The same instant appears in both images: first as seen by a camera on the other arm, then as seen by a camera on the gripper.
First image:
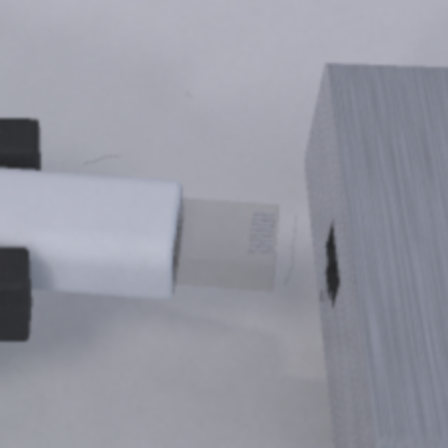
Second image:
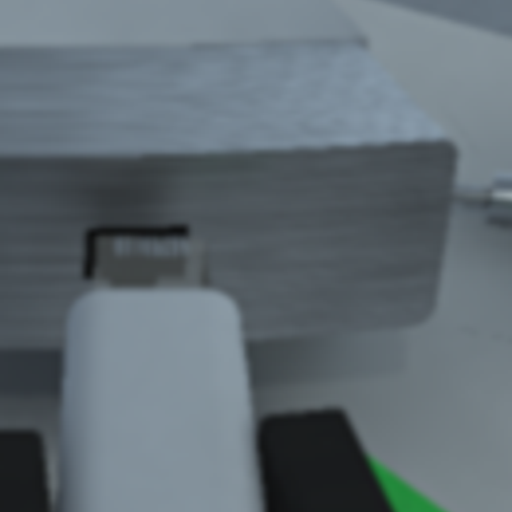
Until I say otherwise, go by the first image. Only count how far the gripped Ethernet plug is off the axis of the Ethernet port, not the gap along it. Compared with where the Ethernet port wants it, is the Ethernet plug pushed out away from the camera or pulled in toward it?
Pulled in
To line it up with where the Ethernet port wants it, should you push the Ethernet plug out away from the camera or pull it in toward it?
Push out
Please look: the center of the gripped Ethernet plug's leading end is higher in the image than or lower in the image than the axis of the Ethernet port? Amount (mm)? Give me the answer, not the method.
higher, 2 mm
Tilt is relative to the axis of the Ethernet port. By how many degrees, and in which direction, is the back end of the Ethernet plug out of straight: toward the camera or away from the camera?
8°, away from the camera
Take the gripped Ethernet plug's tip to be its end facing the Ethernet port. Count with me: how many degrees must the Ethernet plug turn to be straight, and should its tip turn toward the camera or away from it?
8 degrees, away from the camera.
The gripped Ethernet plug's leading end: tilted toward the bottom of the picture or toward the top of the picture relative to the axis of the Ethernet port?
down
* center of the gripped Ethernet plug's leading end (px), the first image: (276, 247)
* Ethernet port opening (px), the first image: (332, 264)
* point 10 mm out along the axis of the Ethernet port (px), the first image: (267, 262)
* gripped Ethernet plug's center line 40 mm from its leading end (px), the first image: (16, 228)
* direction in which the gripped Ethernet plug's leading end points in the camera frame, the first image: [0.99, 0.07, -0.10]
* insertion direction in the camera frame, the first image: [1.00, 0.03, 0.04]
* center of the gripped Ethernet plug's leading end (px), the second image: (149, 261)
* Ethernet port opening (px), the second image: (136, 252)
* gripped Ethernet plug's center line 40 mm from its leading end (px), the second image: (156, 502)
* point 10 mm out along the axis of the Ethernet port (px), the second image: (148, 293)
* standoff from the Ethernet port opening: 9 mm
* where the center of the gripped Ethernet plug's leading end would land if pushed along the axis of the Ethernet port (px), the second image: (137, 225)
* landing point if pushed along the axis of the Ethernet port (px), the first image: (336, 249)
